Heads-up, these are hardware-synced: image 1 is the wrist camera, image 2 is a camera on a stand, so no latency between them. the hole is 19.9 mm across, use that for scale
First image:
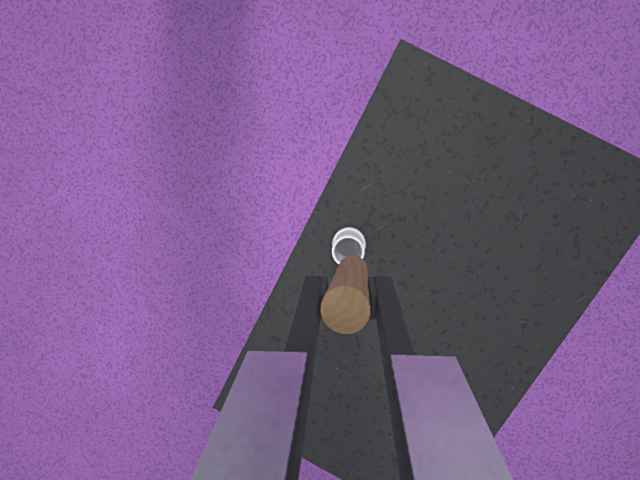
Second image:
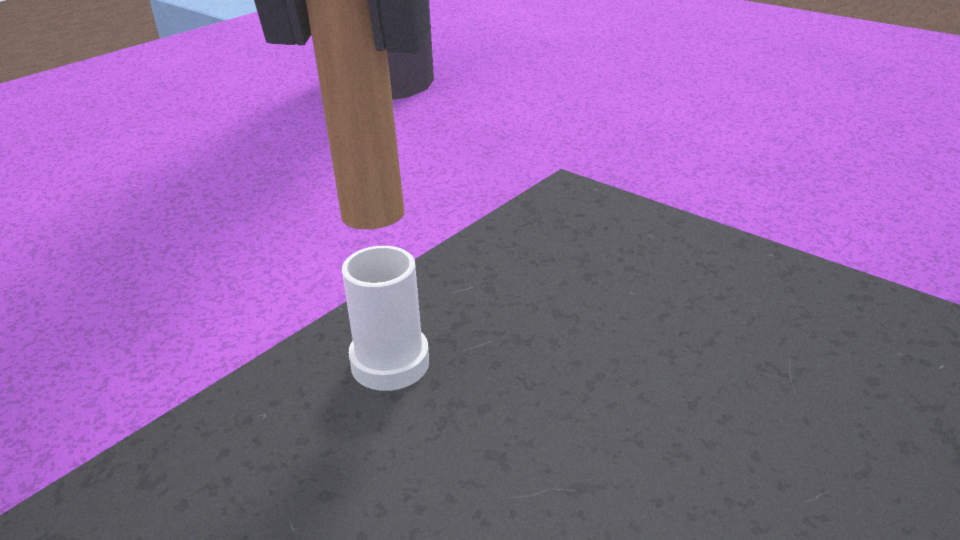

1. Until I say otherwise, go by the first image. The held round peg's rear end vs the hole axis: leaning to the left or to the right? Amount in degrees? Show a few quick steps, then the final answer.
Leading end at [352, 269]
50 mm back along its center line: [349, 288]
If it were straight, that would be at [352, 292]
The difference has a component of 3.3 px to the left
At about 2.08 px/mm, that's 3.3 / 2.08 = 1.6 mm
Its rear end leans asin(1.6 / 50) = 2° that way, so its leading end points to the right
Answer: left, 2°

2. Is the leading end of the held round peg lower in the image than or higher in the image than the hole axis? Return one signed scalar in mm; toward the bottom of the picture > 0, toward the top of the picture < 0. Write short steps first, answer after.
Leading end at [352, 269], hole at [348, 251]
Gap along the axis ≈ 23.3 mm
Pushed straight in, it lands at [352, 262]
Its miss has a component of 10.4 px toward the bottom of the picture
Scale that way ≈ 1.37 px/mm
Offset = 10.4 / 1.37 = 7.6 mm
Answer: +7.6

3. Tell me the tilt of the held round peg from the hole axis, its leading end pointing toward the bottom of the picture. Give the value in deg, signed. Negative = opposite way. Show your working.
Leading end at [352, 269]
50 mm back along its center line: [349, 288]
If it were straight, that would be at [352, 292]
The difference has a component of 4.0 px toward the top of the picture
At about 2.01 px/mm, that's 4.0 / 2.01 = 2.0 mm
Its rear end leans asin(2.0 / 50) = 2° that way, so its leading end points toward the bottom of the picture
Answer: +2
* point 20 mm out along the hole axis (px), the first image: [347, 256]
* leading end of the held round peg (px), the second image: [373, 214]
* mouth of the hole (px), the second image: [378, 264]
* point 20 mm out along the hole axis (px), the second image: [371, 210]
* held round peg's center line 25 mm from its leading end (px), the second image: [362, 133]
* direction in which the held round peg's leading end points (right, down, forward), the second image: [0.05, 0.85, 0.53]
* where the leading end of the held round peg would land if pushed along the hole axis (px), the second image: [380, 279]

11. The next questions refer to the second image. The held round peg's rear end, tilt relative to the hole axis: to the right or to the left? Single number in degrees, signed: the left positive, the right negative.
+1

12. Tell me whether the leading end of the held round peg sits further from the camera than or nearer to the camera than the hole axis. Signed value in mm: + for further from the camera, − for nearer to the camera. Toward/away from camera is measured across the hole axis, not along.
-8.3
